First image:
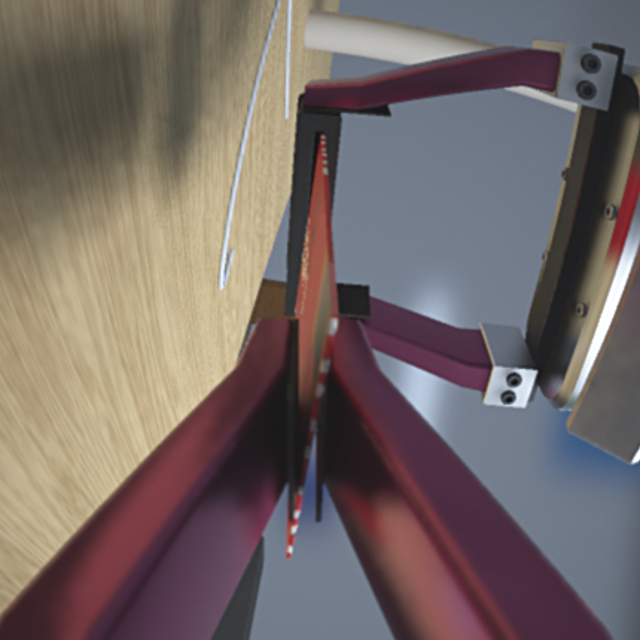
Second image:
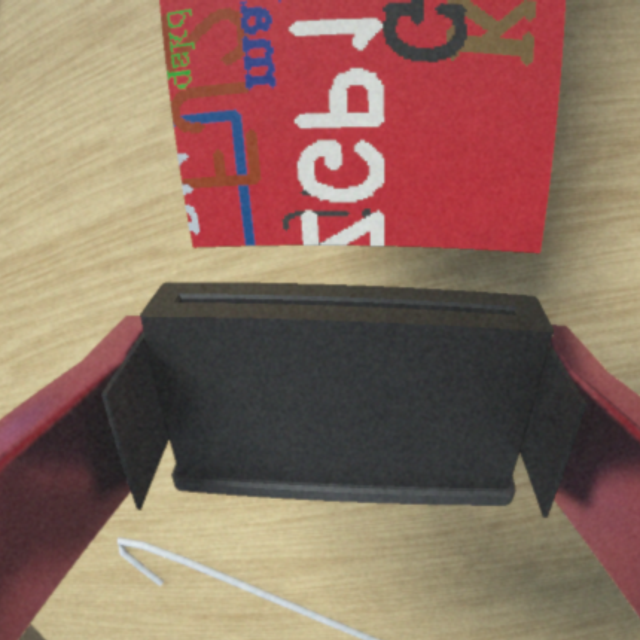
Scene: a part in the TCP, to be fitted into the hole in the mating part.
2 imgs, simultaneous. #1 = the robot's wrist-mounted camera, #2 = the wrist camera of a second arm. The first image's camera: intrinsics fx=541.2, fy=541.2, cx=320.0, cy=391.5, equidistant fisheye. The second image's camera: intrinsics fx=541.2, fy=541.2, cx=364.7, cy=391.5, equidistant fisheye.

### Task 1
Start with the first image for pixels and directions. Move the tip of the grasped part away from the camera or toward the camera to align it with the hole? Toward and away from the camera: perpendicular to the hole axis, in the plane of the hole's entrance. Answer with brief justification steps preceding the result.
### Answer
The first image: tip at (308, 227), hole at (310, 222)
The second image: tip at (362, 245), hole at (345, 301)
Let g be the gap along the axis, d the offset away from the first image's camera, and s the offset to the right in the first image
s ≈ -0.5 mm
In the first image it looks 1.2 mm out along the axis: 0.35 g + 0.94 d = 1.2
In the second image it looks 8.6 mm out along the axis: 0.88 g + 0.01 d - 0.47 s = 8.6
Solving: g = 9.5 mm, d = -2.3 mm
So: Away

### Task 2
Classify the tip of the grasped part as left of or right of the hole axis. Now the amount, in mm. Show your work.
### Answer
Tip at (308, 227), hole at (310, 222)
Gap along the axis ≈ 9.5 mm
Pushed straight in, it lands at (309, 215)
Its miss has a component of 1.8 px left
Scale that way ≈ 3.41 px/mm
Offset = 1.8 / 3.41 = 0.5 mm
So: Left, 0.5 mm

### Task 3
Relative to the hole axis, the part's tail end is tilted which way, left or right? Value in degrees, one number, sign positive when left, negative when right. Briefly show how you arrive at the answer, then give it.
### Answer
Tip at (308, 227)
50 mm back along its center line: (307, 328)
If it were straight, that would be at (303, 317)
The difference has a component of 4.4 px right
At about 5.04 px/mm, that's 4.4 / 5.04 = 0.9 mm
Its tail end leans asin(0.9 / 50) = 1° that way, so its tip points left
So: -1

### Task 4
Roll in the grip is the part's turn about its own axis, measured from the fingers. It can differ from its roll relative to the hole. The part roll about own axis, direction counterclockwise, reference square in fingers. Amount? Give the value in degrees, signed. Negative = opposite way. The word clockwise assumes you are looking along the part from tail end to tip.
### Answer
-7

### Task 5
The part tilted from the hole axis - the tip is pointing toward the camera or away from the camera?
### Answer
Toward

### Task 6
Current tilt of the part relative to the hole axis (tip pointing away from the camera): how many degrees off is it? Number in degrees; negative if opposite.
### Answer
-3

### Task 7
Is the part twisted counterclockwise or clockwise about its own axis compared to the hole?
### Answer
Clockwise

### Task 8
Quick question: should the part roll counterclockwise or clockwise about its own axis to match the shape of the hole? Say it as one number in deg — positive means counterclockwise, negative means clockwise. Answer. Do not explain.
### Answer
3

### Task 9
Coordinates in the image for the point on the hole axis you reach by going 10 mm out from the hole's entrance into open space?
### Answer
(310, 235)

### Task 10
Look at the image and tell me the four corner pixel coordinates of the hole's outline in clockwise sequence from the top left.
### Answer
(314, 133), (322, 133), (307, 303), (301, 302)

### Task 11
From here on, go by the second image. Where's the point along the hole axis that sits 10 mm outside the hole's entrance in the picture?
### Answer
(347, 243)

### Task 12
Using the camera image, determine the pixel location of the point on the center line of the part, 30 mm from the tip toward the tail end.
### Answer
(357, 43)

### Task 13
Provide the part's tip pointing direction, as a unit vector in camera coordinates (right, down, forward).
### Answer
[0.02, 0.78, 0.62]

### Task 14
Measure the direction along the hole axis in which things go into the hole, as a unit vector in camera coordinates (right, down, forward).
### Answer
[-0.04, 0.79, 0.61]

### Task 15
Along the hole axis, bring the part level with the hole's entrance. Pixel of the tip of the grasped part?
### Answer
(360, 300)

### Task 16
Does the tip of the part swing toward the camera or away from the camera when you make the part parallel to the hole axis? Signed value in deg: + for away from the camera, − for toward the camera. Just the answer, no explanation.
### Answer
-1

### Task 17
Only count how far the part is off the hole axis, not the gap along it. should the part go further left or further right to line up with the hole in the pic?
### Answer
further left

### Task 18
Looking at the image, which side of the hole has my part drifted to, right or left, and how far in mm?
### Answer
Right, 2.3 mm
